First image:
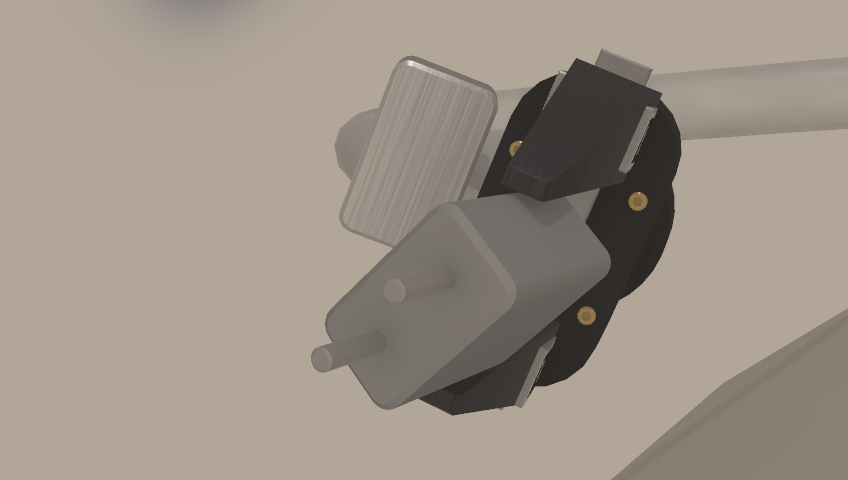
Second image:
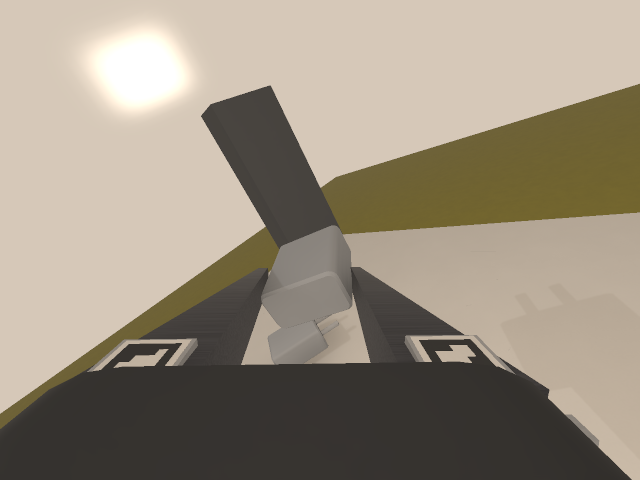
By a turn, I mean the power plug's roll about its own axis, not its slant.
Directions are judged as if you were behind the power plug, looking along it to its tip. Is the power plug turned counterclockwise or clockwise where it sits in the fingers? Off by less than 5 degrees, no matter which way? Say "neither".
Counterclockwise
